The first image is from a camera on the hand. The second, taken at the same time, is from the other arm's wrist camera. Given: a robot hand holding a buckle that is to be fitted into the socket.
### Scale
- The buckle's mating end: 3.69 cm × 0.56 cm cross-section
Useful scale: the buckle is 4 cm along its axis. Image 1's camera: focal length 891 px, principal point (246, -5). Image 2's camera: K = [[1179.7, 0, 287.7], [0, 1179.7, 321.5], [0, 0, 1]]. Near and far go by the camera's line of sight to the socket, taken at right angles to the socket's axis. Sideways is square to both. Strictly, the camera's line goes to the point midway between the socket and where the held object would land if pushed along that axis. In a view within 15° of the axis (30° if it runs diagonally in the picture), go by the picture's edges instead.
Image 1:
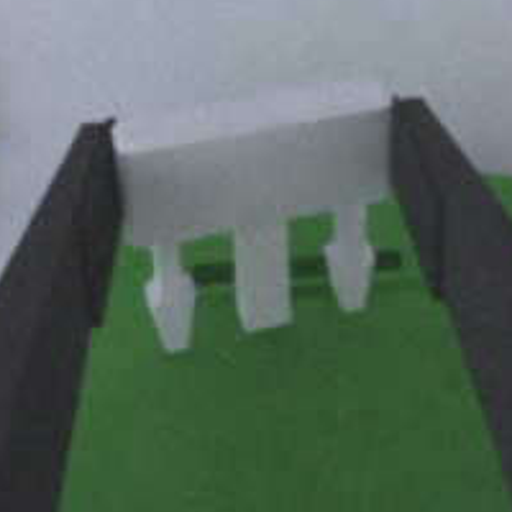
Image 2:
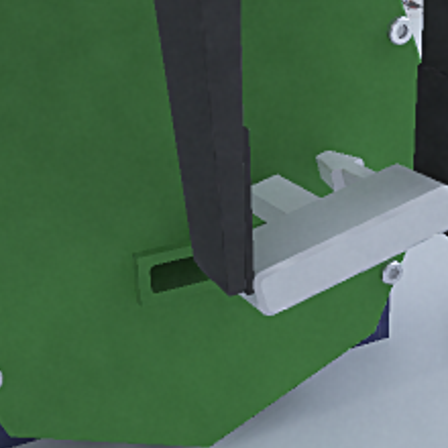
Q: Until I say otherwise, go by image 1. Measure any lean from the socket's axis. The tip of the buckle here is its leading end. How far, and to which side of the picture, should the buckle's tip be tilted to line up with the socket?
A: 2° to the right
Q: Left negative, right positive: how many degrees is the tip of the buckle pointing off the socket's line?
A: -2°
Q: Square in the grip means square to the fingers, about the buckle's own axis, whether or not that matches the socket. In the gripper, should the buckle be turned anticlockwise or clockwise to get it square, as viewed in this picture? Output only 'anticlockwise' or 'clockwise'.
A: clockwise
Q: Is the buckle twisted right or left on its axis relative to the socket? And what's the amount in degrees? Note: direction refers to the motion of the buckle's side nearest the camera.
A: 12° right
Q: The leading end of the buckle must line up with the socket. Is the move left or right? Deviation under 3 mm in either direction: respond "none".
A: Right
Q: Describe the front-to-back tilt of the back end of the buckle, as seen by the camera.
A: Leaning toward the camera
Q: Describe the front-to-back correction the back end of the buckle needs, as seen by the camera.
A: Leaning away from the camera
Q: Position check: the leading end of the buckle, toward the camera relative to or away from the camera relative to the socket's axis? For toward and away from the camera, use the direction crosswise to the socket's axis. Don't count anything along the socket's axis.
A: Toward
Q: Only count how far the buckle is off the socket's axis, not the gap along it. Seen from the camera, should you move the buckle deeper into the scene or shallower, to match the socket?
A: Deeper
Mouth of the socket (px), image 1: (297, 267)
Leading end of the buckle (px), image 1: (263, 317)
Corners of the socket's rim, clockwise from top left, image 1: (192, 264), (399, 248), (405, 269), (191, 286)
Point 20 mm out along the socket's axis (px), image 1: (291, 167)
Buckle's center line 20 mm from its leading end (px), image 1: (259, 219)
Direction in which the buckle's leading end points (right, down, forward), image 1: [0.04, 0.91, 0.42]
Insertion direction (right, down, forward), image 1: [0.07, 0.95, 0.31]
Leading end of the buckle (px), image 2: (263, 193)
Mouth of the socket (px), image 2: (235, 259)
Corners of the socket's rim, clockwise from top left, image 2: (149, 266), (315, 226), (315, 253), (151, 294)
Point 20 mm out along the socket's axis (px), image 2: (280, 300)
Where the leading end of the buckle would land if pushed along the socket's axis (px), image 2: (262, 192)
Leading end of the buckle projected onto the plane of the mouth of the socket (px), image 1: (263, 319)
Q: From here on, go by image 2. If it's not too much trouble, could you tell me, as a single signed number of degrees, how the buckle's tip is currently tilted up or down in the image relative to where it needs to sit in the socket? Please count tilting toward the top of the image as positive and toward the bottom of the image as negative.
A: -3°
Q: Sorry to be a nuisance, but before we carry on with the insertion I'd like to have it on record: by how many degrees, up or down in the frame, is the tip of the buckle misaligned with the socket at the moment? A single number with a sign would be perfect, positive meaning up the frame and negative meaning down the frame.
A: -3°
